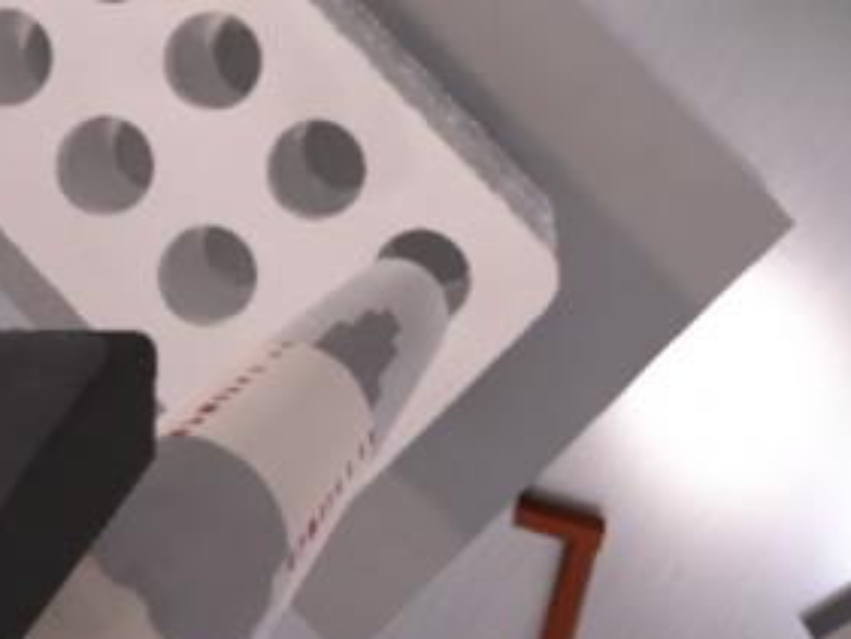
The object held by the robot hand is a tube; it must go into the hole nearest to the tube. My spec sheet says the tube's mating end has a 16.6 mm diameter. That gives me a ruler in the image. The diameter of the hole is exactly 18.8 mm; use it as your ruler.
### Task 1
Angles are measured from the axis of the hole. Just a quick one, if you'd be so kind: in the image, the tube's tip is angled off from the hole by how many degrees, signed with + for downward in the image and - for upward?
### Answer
+5°

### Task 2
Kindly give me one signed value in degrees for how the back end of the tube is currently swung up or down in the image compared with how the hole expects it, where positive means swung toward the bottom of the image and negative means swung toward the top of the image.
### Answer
-5°

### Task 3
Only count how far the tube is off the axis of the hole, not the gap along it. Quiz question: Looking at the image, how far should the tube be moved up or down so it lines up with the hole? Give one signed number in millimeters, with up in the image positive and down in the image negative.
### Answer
-5.6 mm

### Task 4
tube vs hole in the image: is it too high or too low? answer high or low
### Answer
high

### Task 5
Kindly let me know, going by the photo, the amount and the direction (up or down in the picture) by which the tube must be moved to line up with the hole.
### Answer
Down, 5.6 mm

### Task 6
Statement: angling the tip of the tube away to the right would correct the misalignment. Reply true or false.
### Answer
false

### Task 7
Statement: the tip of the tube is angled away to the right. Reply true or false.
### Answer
true
